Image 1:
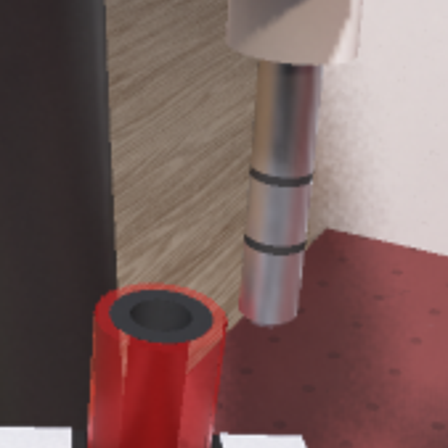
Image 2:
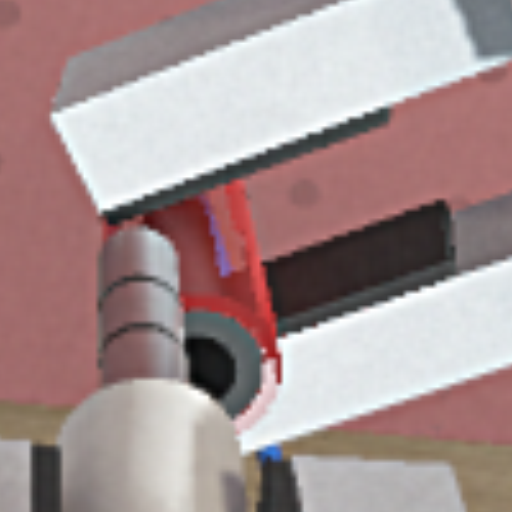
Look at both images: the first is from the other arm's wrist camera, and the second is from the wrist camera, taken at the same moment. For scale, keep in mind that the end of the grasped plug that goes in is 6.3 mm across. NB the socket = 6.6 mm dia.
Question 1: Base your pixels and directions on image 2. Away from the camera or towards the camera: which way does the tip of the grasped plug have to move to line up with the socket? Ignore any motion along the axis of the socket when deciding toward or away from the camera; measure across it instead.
Away
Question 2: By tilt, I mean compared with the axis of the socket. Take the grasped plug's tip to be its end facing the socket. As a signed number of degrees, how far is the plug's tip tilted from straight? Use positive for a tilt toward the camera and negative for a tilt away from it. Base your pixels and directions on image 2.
+2.3°
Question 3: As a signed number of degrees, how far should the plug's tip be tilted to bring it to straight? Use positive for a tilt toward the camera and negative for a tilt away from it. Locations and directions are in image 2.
-2.3°
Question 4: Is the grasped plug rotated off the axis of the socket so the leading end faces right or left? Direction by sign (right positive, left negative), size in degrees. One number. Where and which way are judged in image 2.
+0.9
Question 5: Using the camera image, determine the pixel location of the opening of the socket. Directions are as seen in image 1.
x=161, y=315
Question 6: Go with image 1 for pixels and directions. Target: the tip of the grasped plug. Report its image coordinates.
x=266, y=317
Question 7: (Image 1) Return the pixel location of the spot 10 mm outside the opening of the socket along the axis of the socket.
x=168, y=231
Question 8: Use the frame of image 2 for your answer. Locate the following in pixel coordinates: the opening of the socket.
x=196, y=371
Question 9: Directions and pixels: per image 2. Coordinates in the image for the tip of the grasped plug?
x=136, y=258
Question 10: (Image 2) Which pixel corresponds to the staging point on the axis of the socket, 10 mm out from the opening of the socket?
x=204, y=430
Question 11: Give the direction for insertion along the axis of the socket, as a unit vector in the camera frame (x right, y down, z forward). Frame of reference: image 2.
[0.05, -0.50, 0.87]
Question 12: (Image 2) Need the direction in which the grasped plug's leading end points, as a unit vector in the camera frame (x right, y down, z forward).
[0.06, -0.53, 0.84]
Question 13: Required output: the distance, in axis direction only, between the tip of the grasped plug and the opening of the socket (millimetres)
0 mm
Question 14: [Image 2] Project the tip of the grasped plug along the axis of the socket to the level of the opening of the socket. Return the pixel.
x=136, y=257
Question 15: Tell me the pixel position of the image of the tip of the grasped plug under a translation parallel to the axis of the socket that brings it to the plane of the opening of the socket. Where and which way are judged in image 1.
x=266, y=319
